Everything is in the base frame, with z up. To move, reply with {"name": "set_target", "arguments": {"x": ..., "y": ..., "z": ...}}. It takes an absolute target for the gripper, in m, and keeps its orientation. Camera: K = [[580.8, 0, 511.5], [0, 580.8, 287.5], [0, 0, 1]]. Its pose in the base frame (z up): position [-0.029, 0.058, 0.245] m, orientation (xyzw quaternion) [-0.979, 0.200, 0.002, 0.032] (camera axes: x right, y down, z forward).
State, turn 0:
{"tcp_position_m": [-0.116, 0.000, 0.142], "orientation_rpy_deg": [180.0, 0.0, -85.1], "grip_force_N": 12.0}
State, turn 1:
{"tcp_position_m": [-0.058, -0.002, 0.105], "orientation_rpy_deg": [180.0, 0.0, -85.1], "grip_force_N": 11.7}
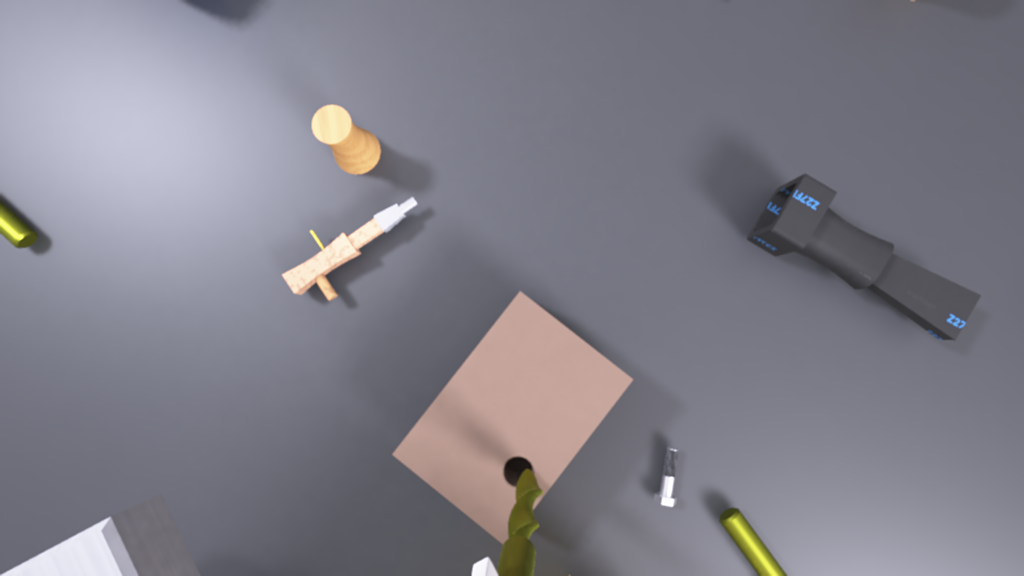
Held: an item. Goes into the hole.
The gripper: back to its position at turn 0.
{"name": "set_target", "arguments": {"x": -0.116, "y": 0.000, "z": 0.142}}
